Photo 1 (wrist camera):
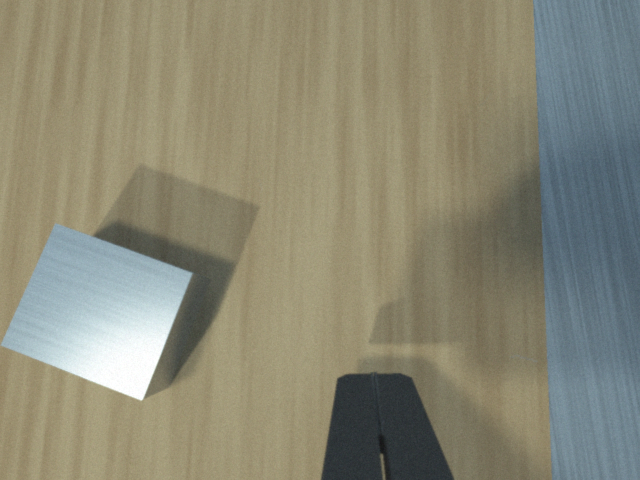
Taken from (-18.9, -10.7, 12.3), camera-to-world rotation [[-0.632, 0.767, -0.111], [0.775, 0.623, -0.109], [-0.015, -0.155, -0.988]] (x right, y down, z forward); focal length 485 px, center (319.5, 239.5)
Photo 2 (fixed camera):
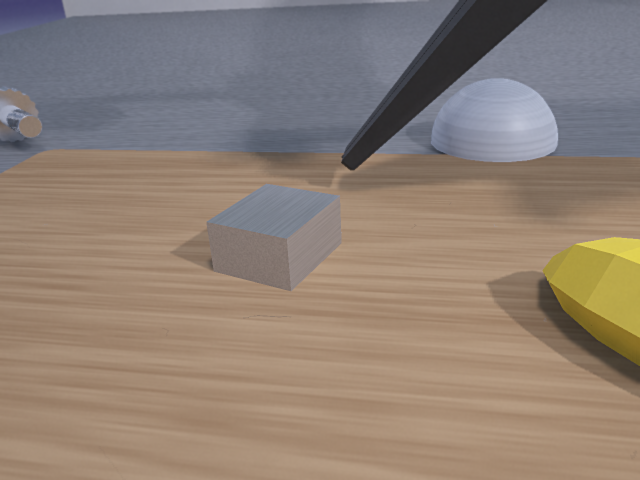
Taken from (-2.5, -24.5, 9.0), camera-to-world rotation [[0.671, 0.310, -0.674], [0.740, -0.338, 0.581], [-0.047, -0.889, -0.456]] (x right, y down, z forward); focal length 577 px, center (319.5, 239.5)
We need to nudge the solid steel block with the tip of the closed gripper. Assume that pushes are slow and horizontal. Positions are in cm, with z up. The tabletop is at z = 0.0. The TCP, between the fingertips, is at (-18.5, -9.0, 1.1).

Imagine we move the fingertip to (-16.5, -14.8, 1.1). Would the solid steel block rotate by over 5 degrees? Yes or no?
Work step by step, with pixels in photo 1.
The push goes from (373, 381) to (123, 287).
In photo 1, it goes mostly left.
The center of mass is at (114, 309). Projected to the push's height, it's at (109, 309).
The push's line passes above the center of mass.
Pushing left, above the center of mass, turns it counterclockwise.
Answer: Yes

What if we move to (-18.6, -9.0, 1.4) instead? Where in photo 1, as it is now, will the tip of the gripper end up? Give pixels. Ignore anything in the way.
(376, 379)
